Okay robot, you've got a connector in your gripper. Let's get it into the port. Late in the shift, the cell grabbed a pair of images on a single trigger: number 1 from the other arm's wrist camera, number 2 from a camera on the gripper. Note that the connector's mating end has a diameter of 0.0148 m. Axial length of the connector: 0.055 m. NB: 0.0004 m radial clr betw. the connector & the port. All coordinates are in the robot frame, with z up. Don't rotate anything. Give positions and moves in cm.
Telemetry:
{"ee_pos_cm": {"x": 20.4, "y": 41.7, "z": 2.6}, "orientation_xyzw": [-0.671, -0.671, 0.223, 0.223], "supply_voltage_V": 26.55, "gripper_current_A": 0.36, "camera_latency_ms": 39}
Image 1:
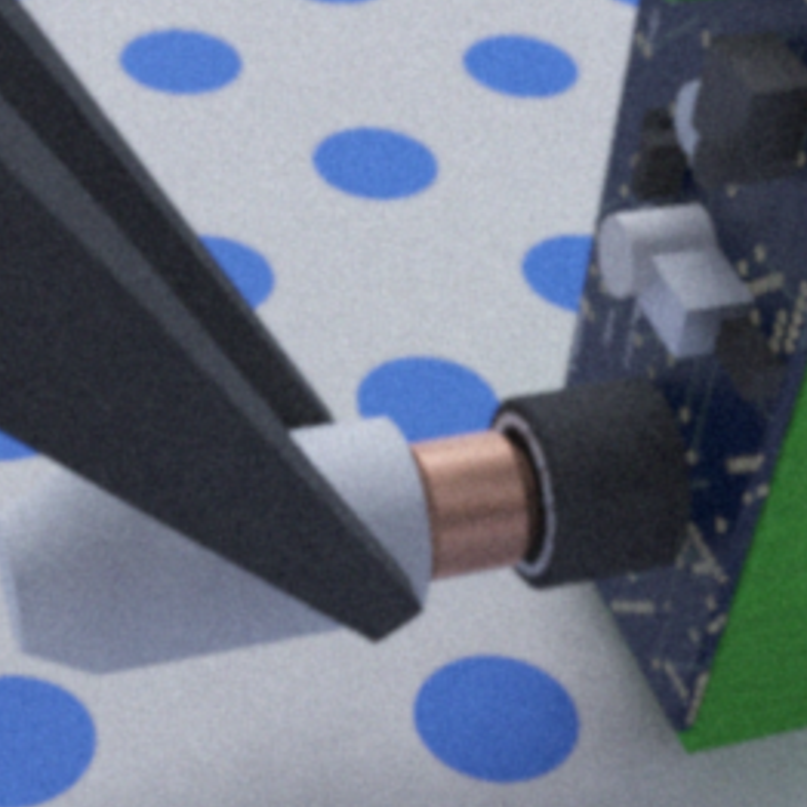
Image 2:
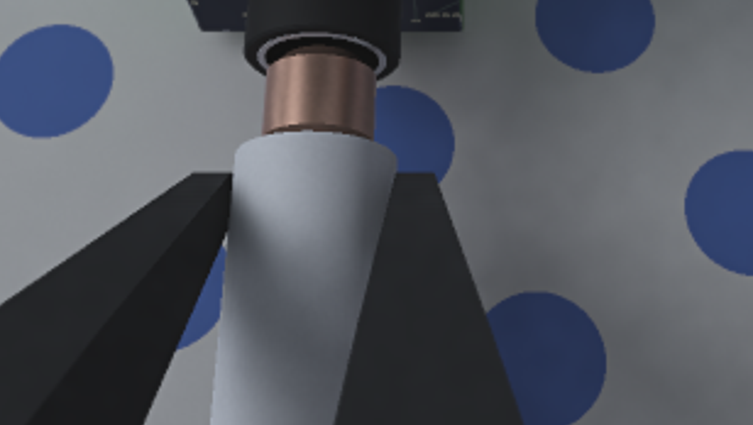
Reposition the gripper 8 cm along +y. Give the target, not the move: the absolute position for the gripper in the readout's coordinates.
{"x": 20.4, "y": 49.7, "z": 2.6}

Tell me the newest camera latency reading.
39 ms
